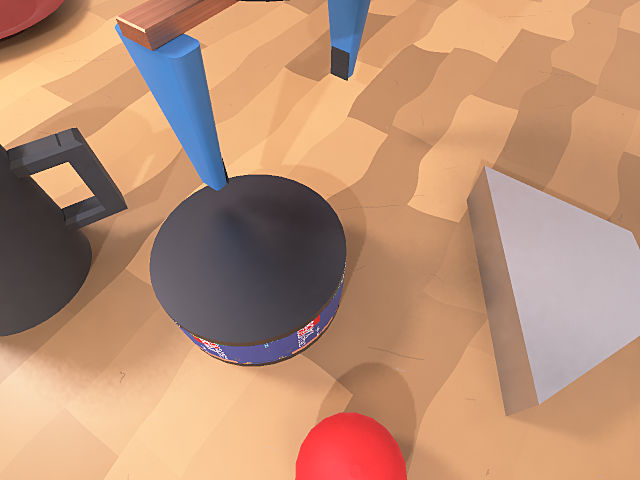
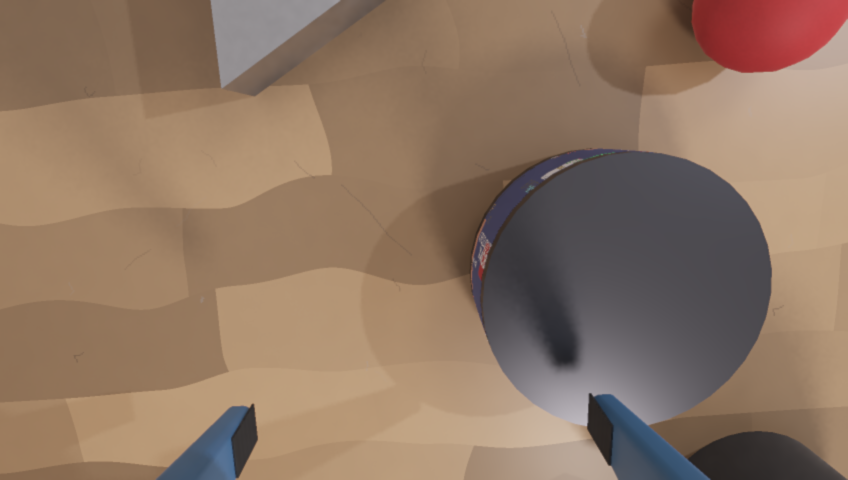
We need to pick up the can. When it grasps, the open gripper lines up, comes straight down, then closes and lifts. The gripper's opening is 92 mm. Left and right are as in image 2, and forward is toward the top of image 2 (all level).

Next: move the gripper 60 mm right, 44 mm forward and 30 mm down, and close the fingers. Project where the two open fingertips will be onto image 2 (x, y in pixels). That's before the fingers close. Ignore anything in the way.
(464, 242) and (750, 234)

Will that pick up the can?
Yes
